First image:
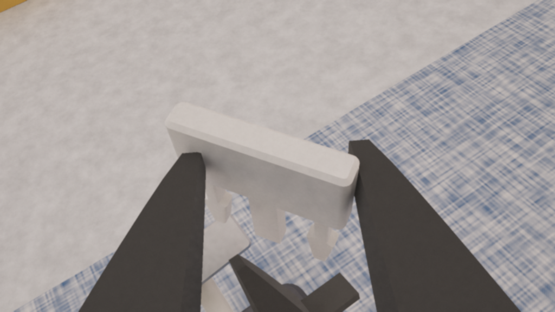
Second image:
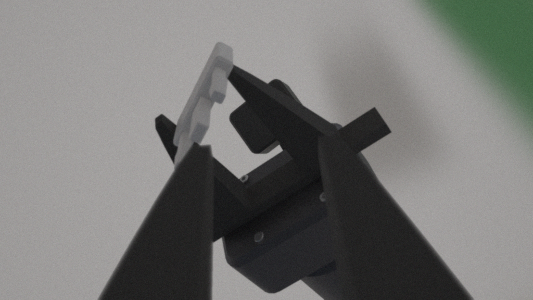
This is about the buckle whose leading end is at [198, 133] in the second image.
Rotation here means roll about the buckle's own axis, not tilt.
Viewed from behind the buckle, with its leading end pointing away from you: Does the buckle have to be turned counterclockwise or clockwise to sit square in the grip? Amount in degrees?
27° counterclockwise
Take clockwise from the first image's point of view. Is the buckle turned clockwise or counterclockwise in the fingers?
Clockwise
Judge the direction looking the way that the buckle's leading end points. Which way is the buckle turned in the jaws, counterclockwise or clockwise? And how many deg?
27° clockwise
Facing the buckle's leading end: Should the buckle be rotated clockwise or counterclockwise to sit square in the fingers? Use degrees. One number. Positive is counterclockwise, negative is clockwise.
-27
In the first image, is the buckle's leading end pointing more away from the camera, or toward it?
Away
